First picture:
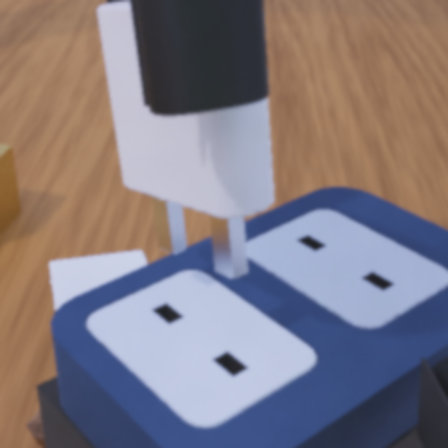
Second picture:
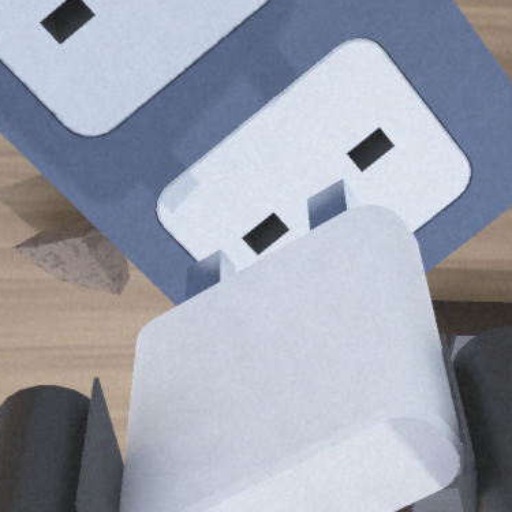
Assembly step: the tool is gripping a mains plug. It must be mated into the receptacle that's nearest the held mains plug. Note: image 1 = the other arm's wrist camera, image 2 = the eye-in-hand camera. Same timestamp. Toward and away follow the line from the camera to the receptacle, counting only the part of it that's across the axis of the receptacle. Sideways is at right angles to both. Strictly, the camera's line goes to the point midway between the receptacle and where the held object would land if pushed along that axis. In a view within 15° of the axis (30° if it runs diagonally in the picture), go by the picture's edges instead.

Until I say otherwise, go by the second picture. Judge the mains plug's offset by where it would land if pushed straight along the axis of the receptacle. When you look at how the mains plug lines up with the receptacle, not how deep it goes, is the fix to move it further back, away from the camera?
Yes

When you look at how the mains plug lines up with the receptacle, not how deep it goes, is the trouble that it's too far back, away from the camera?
No

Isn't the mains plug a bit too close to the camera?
Yes

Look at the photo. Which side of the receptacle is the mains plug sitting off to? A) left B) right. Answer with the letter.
A

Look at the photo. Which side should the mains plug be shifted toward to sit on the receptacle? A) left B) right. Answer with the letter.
B

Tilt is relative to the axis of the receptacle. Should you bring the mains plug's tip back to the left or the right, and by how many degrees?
The left, 14°

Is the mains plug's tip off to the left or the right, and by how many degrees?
The right, 14°

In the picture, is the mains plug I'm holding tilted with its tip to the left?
No

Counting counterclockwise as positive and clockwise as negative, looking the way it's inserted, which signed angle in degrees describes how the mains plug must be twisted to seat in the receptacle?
2°

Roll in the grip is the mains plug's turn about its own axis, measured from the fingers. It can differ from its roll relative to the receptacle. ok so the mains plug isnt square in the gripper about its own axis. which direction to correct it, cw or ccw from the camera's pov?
cw

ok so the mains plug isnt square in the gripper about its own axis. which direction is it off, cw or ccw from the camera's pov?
ccw

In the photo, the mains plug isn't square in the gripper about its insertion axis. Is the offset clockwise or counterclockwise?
Counterclockwise
